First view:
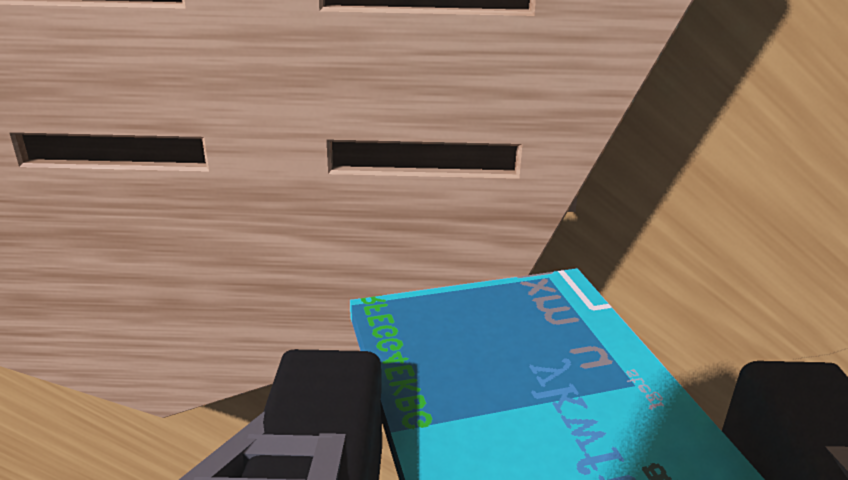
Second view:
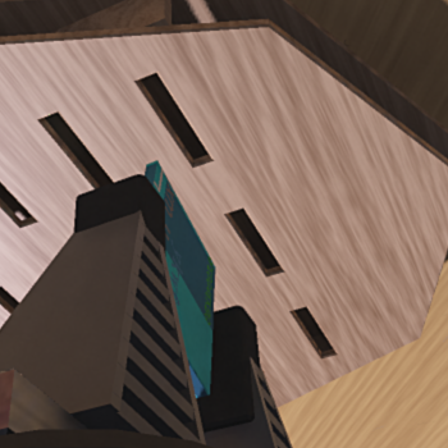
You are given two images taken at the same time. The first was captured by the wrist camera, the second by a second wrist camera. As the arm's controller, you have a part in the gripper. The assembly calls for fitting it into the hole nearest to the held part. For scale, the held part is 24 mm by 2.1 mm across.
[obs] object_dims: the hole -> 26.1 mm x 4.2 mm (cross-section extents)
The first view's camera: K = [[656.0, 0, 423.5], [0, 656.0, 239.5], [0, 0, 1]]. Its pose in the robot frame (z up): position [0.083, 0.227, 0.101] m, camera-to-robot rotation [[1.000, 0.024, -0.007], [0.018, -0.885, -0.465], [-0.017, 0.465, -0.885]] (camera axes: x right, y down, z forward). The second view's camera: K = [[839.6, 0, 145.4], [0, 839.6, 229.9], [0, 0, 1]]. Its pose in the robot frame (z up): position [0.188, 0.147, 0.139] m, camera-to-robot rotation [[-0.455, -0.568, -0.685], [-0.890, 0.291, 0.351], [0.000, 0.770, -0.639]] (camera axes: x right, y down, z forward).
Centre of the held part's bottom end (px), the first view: (467, 291)
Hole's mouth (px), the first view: (423, 159)
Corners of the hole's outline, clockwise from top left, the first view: (329, 142), (518, 147), (516, 175), (331, 171)
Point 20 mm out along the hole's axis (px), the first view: (420, 222)
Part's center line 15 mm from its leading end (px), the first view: (526, 391)
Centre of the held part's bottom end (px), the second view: (182, 216)
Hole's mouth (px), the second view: (176, 122)
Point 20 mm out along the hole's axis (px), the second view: (178, 196)
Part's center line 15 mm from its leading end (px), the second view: (176, 269)
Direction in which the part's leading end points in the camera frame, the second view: [0.10, -0.56, 0.82]
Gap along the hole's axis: 3.0 cm
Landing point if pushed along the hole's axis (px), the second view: (178, 101)
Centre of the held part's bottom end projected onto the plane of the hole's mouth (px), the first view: (458, 178)

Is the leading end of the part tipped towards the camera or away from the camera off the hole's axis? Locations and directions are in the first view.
Towards

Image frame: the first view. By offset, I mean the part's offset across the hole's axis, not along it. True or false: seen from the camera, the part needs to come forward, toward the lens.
True

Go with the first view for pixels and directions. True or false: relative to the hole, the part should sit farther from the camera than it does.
False

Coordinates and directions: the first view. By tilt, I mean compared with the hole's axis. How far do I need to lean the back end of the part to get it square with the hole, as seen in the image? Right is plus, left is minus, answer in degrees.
-16°

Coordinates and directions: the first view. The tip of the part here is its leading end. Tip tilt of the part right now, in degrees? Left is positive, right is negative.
+16°

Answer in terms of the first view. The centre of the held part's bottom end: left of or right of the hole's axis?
Right

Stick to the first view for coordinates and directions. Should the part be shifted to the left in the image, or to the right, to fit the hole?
It should be shifted to the left.

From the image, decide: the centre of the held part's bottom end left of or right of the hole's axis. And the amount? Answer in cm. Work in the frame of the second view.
0.1 cm right
